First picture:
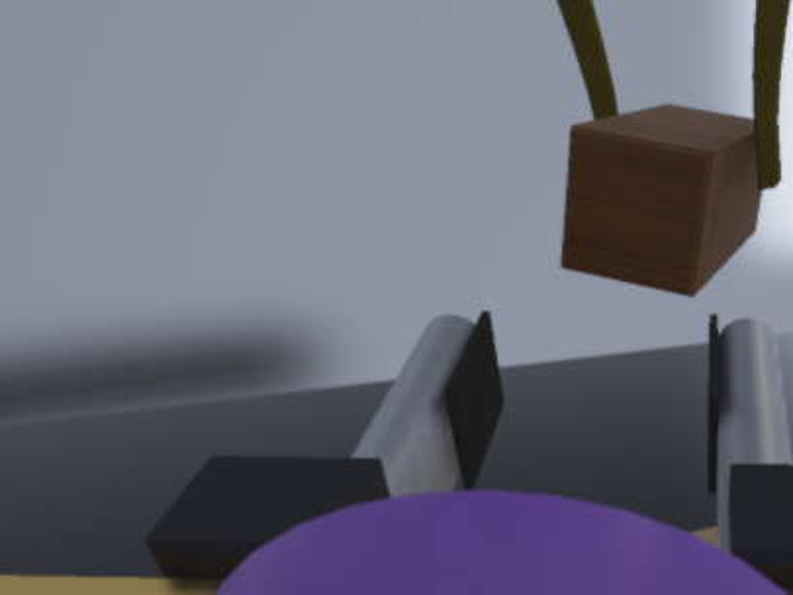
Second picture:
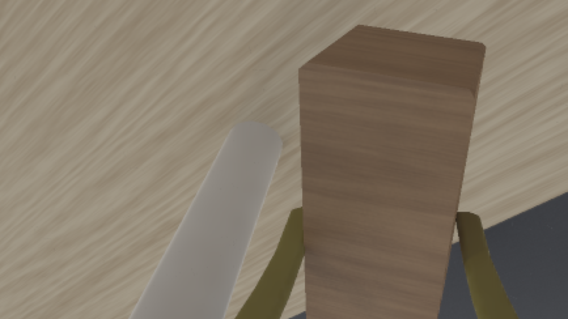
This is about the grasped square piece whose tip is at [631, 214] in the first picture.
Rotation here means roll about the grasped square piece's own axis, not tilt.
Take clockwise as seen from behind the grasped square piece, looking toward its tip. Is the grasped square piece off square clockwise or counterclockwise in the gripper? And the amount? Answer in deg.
13° counterclockwise
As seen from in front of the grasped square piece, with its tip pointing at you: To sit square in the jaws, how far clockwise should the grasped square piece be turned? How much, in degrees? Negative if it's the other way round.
-13
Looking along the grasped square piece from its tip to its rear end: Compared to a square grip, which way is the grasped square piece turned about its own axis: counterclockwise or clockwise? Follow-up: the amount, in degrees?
13° clockwise
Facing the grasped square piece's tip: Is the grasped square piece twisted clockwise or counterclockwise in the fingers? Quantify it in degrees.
13° clockwise
